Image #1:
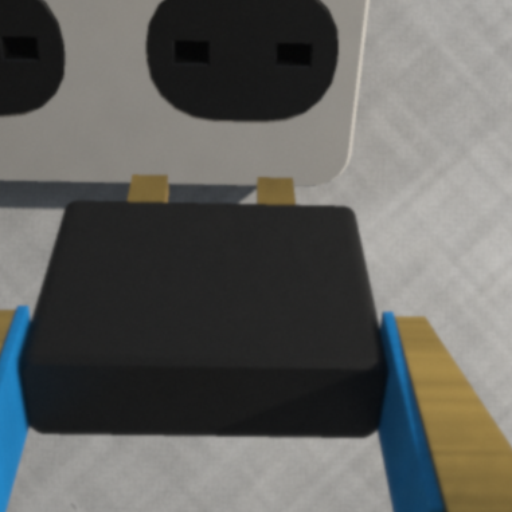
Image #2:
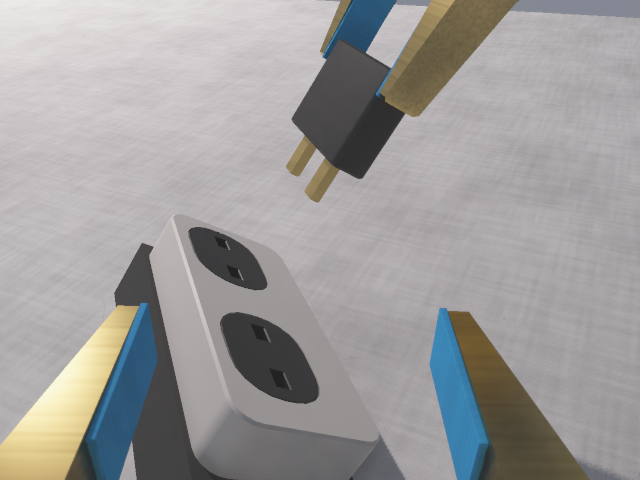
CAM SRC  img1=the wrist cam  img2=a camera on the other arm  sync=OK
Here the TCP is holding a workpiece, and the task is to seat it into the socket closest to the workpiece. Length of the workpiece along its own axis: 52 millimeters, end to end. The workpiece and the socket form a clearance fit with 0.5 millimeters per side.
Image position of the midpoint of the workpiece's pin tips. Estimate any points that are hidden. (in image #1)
[212, 184]
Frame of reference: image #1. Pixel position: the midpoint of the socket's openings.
[242, 54]
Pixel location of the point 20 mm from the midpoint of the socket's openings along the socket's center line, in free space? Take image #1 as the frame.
[243, 95]
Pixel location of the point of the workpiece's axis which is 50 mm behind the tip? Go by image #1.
[204, 390]
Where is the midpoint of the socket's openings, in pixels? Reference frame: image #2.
[228, 257]
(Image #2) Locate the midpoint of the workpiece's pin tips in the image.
[300, 184]
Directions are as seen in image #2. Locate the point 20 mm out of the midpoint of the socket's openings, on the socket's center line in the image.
[253, 216]
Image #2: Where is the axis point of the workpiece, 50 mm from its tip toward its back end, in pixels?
[374, 66]
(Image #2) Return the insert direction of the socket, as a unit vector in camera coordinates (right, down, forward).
[-0.53, 0.80, 0.28]
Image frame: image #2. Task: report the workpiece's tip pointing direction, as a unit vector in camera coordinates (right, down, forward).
[-0.53, 0.80, 0.28]
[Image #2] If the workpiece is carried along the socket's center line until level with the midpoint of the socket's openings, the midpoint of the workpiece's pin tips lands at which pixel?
[247, 270]
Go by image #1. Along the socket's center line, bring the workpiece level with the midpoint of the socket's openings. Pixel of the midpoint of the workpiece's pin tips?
[216, 84]
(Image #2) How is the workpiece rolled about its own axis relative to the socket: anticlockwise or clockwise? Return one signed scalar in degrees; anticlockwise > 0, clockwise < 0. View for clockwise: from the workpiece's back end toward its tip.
0
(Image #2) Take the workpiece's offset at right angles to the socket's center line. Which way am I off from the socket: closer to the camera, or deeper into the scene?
Closer to the camera.
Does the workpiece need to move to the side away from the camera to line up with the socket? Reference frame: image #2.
Yes
